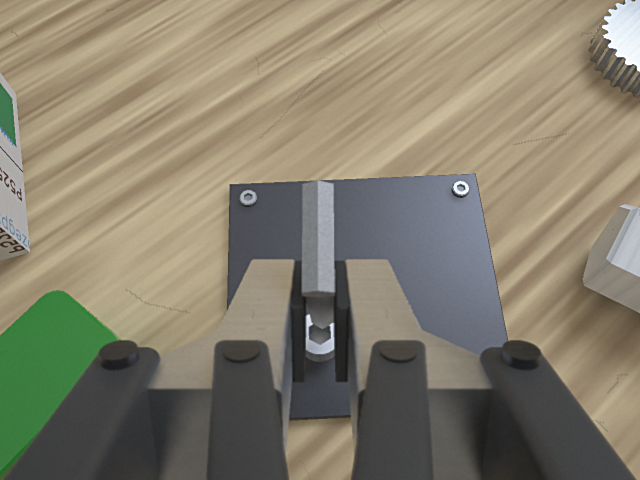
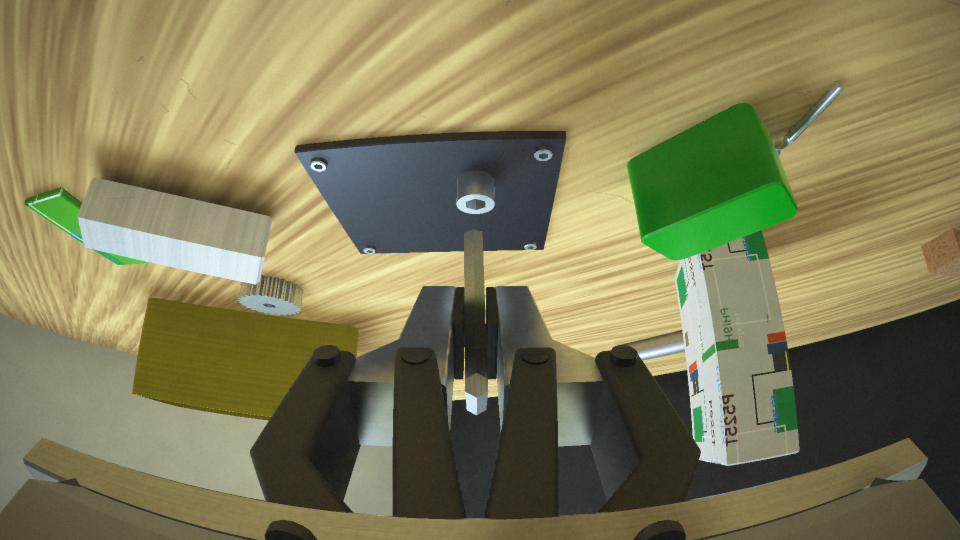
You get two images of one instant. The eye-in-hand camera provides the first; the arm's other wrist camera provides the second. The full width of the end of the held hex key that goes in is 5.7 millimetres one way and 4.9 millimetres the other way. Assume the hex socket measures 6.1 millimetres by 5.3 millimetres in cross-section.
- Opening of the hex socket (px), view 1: (319, 332)
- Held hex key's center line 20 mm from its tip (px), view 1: (320, 301)
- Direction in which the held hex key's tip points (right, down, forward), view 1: [0.02, 0.28, 0.96]
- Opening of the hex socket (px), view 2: (475, 204)
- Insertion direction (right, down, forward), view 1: [0.00, 0.42, 0.91]
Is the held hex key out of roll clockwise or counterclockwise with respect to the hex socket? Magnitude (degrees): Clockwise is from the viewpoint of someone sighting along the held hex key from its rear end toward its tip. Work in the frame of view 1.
Clockwise, 3 deg
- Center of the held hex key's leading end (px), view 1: (322, 316)
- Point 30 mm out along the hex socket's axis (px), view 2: (475, 309)
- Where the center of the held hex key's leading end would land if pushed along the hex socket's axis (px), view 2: (473, 206)
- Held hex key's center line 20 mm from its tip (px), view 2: (474, 301)
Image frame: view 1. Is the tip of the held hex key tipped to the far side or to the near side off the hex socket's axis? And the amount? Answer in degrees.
Far side, 9 deg
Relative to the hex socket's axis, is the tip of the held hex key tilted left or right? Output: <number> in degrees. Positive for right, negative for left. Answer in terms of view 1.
1
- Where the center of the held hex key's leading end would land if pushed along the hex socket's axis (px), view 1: (322, 327)
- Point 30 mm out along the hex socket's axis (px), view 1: (319, 289)
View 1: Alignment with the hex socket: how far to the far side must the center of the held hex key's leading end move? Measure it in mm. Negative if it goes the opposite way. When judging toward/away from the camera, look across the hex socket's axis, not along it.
-1
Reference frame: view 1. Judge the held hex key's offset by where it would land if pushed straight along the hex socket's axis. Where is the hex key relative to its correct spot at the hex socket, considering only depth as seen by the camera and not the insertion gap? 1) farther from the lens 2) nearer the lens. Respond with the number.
1
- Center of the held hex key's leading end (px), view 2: (473, 234)
